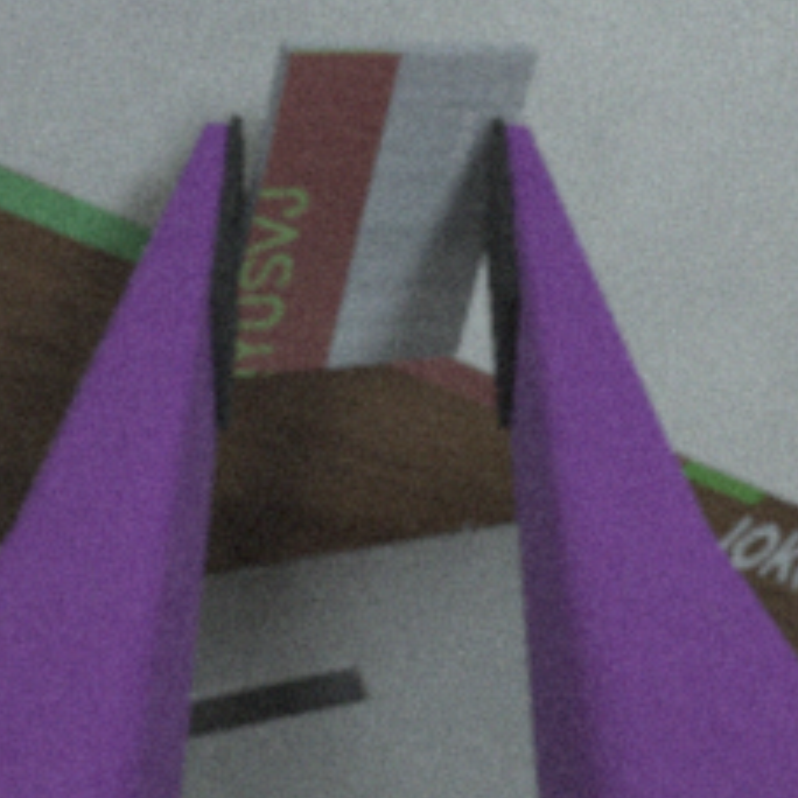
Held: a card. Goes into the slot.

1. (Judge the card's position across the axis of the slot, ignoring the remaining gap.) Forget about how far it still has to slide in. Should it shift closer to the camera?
Yes

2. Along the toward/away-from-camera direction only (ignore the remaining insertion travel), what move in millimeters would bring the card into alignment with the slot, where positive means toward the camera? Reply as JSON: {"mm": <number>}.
{"mm": 1.7}

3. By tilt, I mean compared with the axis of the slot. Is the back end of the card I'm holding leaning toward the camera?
No.

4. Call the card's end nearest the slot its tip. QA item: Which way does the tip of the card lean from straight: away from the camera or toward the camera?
The tip leans 7° toward the camera.

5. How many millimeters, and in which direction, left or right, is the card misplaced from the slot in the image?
1.2 mm, left

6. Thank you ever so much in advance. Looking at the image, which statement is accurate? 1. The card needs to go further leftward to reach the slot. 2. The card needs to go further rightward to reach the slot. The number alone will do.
2

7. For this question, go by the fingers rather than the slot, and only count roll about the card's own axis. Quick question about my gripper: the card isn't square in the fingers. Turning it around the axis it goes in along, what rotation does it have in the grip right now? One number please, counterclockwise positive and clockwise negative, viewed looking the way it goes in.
24°

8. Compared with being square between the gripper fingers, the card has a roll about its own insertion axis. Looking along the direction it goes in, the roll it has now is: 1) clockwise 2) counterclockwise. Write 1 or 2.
2

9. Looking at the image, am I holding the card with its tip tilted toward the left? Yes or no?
No

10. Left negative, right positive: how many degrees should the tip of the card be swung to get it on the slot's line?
-3°

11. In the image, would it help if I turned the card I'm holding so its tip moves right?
No
